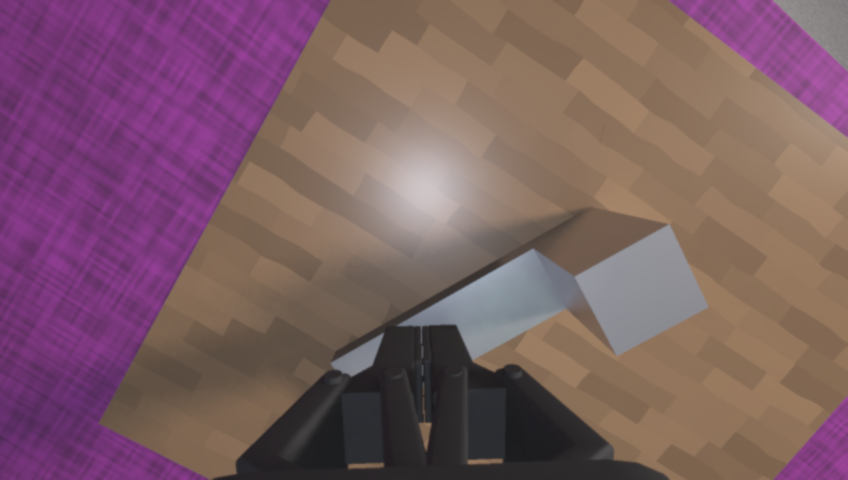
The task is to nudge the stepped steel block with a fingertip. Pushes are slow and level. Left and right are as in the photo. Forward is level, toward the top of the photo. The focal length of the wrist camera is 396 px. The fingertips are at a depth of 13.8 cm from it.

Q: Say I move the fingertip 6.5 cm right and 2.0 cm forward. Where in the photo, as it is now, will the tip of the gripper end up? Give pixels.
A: (612, 295)

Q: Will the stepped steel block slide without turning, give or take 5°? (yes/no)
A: yes
